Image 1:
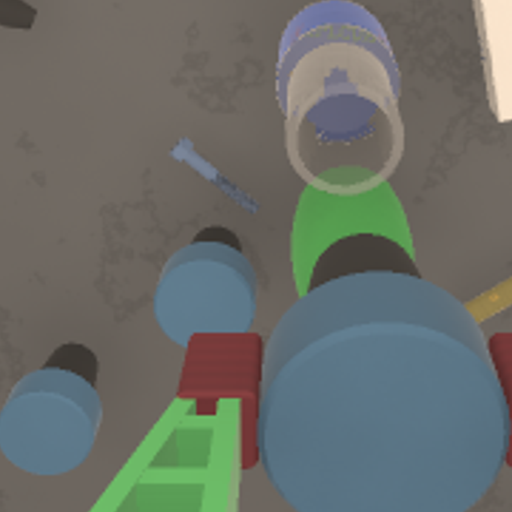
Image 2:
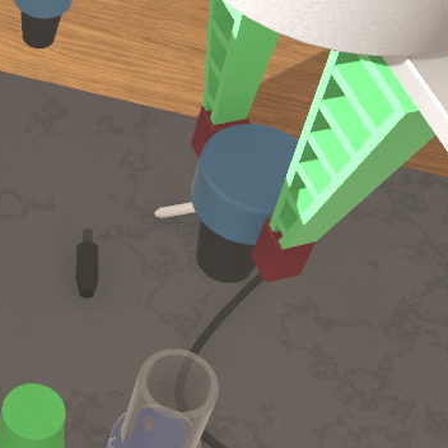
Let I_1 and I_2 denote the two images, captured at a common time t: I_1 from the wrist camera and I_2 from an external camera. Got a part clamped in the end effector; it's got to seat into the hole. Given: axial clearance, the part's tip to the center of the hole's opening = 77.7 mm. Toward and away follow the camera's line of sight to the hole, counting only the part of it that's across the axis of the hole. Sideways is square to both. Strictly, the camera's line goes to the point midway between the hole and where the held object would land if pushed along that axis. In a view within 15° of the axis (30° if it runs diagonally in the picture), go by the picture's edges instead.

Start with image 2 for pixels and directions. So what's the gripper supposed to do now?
It's lined up and straight, so push it straight in.
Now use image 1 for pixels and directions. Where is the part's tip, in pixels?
x=364, y=282
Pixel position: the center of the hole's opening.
x=345, y=140
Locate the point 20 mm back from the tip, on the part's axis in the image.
x=371, y=341
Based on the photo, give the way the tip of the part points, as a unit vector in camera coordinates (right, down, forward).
[-0.01, -0.29, 0.96]
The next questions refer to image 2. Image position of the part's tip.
x=225, y=258
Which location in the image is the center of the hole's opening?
x=178, y=382
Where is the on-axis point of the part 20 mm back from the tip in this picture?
x=240, y=219
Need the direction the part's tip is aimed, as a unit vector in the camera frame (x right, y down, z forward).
[-0.04, 0.55, 0.83]
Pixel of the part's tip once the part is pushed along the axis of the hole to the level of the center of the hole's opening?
x=179, y=383
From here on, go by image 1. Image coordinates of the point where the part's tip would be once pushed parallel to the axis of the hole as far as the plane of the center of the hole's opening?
x=345, y=139
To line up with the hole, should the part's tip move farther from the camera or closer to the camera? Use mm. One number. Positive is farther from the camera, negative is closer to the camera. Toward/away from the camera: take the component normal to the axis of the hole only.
0.2
